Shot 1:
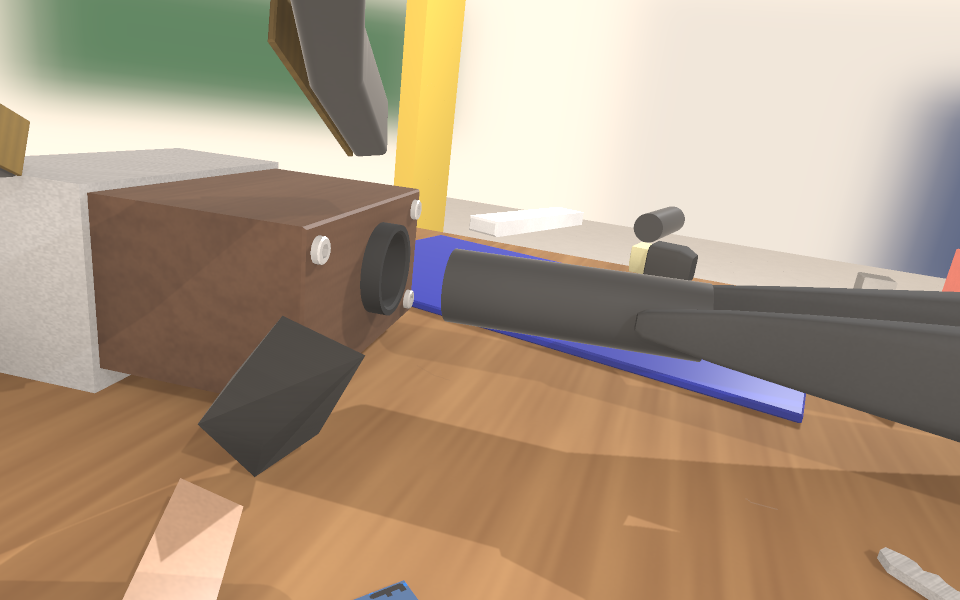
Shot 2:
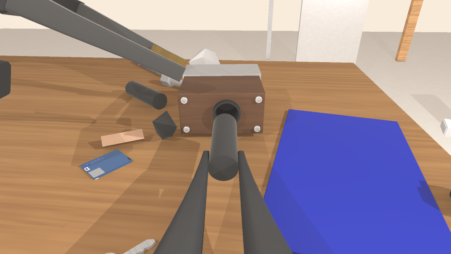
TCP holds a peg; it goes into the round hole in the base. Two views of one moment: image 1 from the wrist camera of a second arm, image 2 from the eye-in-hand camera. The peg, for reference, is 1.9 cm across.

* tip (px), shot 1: [451, 285]
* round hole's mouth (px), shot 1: [395, 270]
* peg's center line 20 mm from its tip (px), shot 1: [528, 296]
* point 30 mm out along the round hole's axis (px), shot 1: [506, 289]
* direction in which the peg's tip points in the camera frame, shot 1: [-0.97, -0.15, 0.19]
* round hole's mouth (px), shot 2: [226, 114]
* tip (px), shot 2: [224, 124]
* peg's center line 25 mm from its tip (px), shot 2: [224, 138]
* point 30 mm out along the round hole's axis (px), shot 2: [227, 131]
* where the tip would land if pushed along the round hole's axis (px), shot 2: [224, 115]
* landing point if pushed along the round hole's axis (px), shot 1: [393, 275]
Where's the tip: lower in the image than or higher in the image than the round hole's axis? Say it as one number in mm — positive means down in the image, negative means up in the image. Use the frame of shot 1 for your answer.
1
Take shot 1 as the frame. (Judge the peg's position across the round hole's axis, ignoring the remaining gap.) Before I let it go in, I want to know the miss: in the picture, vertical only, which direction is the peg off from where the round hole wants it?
Down
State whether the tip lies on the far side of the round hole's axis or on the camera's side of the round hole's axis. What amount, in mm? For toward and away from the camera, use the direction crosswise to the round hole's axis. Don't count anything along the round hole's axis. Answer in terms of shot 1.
camera's side, 1 mm
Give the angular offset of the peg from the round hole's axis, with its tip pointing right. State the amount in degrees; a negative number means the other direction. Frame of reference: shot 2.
1
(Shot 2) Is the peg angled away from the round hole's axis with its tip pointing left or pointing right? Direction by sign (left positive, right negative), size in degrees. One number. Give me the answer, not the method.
-1
